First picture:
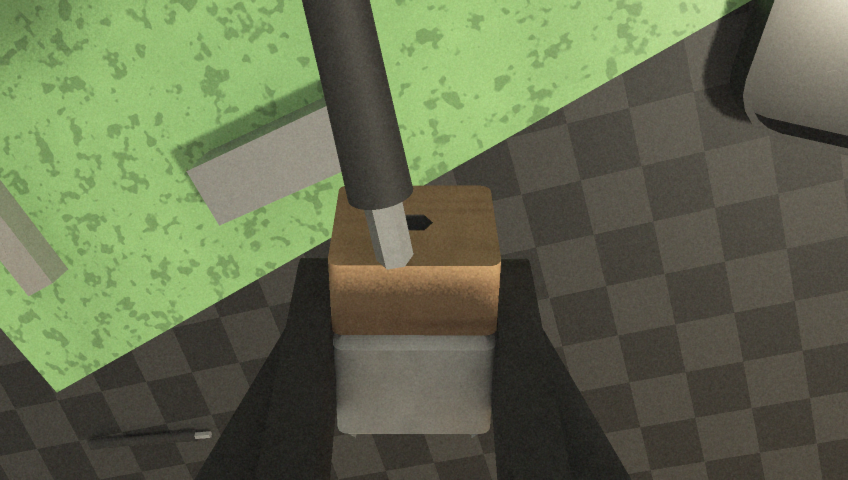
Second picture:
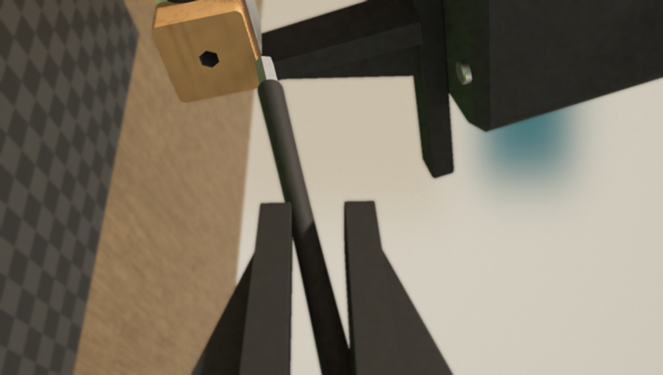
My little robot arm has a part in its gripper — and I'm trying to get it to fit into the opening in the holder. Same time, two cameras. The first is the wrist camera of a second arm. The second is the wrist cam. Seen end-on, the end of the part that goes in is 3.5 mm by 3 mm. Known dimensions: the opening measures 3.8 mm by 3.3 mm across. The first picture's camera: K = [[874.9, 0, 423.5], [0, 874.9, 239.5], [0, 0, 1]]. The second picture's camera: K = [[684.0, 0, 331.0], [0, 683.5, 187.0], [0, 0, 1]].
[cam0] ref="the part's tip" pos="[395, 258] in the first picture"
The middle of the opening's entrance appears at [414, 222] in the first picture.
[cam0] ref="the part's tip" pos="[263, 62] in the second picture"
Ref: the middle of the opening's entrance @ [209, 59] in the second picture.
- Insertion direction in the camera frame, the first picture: [-0.01, 0.85, 0.53]
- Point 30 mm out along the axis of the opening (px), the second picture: [202, 172]
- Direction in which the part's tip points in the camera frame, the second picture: [-0.22, -0.78, 0.58]
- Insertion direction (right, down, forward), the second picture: [-0.09, -0.70, 0.71]
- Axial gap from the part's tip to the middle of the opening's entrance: 1.8 mm
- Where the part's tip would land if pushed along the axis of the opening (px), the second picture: [263, 56]
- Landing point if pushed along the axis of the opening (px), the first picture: [395, 274]
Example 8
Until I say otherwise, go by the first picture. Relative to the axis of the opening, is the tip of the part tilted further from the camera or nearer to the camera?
Further
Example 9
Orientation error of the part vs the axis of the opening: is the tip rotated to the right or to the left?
Right
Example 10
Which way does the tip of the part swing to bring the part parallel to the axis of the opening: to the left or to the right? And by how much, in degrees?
Left, 9.6°
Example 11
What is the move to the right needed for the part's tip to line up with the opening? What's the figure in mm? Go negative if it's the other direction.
+1.9
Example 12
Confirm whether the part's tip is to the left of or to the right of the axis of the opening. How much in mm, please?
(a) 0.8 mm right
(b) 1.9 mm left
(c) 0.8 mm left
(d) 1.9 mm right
b
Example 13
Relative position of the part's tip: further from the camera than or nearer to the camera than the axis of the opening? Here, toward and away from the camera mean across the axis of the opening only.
Nearer
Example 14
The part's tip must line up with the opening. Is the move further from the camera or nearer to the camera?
Further
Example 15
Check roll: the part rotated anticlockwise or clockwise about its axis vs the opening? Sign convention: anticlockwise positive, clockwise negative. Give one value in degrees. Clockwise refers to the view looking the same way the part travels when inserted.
+3.1
